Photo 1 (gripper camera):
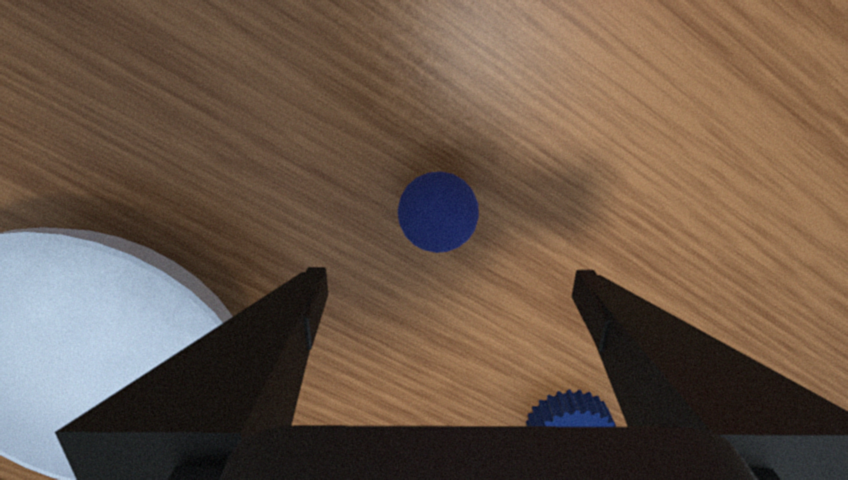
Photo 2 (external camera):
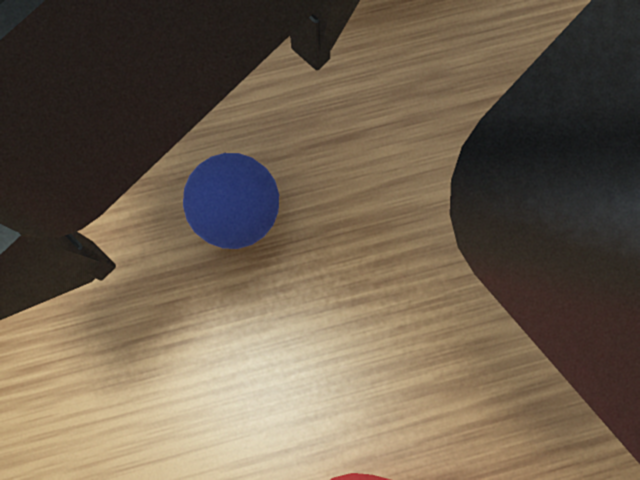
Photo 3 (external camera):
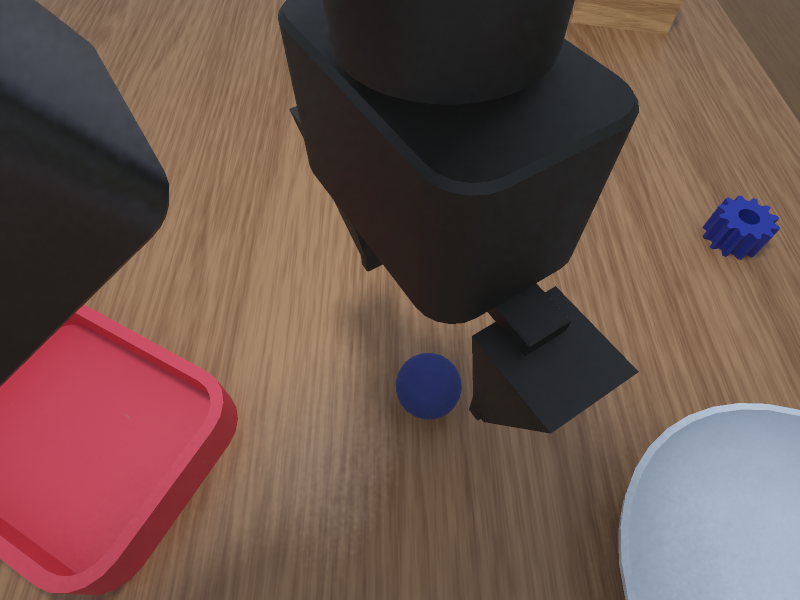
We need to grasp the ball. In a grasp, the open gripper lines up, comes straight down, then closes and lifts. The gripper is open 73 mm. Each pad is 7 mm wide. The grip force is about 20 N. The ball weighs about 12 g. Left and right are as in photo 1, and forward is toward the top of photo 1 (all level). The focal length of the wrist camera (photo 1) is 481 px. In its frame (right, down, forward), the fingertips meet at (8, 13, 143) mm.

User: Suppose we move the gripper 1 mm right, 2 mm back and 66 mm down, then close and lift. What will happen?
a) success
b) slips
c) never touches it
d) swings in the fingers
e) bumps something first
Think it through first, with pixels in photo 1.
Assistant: Open fingertips: (356, 202) and (529, 204)
Their height above the table: 13 mm
Way in: clear.
The fingers overlap it by 21 mm from their tips.
Width at the pads: 33 mm
Once gripped, the pads press on it head-on.
Weight: about 12 g
Center of mass: (438, 212), 2 mm horizontally from the middle of where it's gripped
The pads can hold that.
Answer: a
